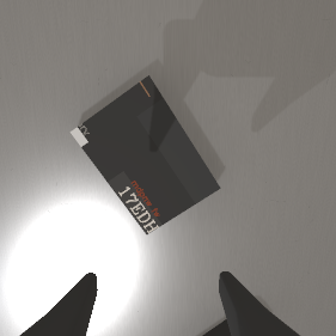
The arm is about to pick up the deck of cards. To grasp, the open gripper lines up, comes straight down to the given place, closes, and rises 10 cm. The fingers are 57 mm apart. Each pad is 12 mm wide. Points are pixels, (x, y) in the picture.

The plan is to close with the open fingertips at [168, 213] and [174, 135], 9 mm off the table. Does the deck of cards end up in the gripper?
No
